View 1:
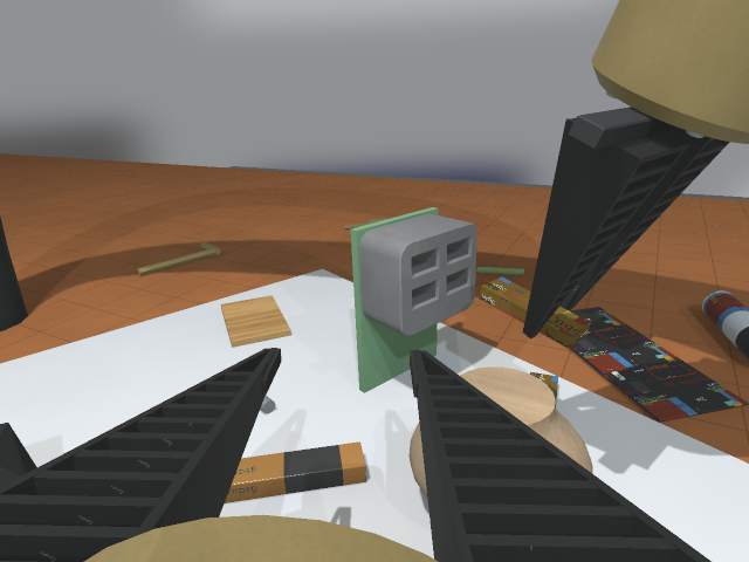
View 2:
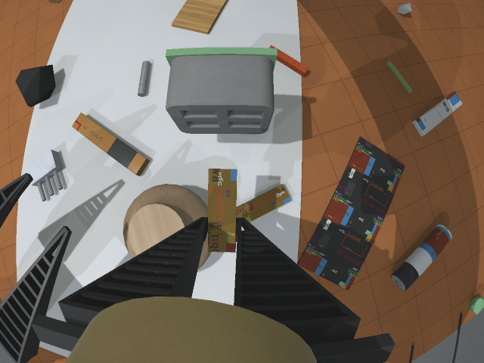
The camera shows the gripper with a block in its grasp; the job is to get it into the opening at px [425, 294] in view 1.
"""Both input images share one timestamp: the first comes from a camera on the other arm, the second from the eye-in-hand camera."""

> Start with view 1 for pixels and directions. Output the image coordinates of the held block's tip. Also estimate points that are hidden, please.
(490, 287)

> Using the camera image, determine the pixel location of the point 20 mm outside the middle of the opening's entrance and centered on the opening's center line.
(456, 306)

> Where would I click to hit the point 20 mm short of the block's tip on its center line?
(525, 306)

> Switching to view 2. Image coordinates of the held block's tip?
(222, 168)

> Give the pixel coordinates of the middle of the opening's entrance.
(202, 124)

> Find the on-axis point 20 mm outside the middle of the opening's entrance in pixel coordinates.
(201, 155)

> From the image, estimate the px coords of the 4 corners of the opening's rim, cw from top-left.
(187, 121), (216, 121), (217, 126), (190, 126)

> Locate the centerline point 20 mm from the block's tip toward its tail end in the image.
(222, 204)

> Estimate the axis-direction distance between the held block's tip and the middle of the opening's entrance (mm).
29

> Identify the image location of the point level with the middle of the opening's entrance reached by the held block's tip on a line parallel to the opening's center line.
(224, 119)

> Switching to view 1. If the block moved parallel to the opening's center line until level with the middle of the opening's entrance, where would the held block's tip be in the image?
(444, 272)

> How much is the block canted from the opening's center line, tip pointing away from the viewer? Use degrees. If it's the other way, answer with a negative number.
-5

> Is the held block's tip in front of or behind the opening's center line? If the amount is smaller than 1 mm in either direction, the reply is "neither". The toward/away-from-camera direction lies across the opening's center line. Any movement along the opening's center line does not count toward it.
Behind

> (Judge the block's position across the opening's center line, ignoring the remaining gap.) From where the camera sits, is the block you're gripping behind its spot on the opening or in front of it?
Behind

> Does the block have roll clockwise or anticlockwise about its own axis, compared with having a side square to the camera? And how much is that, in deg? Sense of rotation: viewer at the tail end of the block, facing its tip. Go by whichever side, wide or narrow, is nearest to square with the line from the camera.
33° anticlockwise

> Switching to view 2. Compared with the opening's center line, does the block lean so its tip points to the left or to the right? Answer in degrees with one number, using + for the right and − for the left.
-1
